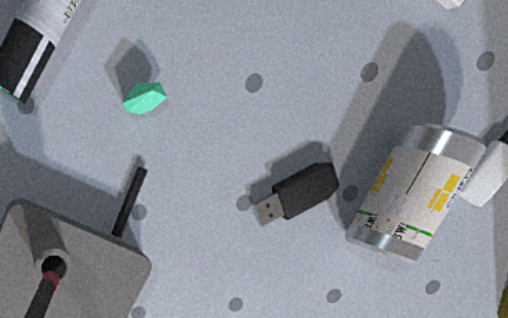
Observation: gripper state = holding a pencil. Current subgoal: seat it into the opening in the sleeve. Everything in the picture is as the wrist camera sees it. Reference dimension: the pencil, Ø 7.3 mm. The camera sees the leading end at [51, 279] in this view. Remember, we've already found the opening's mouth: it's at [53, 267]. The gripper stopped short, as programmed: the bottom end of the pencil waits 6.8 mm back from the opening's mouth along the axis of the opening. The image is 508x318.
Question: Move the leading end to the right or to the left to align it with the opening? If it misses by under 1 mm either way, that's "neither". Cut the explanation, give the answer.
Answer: Right
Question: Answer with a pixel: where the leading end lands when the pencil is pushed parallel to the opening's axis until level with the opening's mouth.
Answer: [50, 275]
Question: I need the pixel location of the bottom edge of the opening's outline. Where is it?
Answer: [53, 279]
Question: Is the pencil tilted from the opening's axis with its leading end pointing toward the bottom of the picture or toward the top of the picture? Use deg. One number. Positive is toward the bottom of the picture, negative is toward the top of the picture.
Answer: -2
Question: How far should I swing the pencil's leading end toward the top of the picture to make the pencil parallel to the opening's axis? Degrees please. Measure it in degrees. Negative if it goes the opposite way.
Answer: -2
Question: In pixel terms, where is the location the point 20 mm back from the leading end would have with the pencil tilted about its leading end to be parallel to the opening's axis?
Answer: [54, 292]
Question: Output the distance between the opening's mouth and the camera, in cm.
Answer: 24.8 cm
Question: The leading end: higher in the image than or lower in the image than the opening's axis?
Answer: Lower
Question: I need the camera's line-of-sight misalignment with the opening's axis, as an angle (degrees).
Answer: 14
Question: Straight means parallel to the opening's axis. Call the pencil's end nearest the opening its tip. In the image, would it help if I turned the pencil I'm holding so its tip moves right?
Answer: No
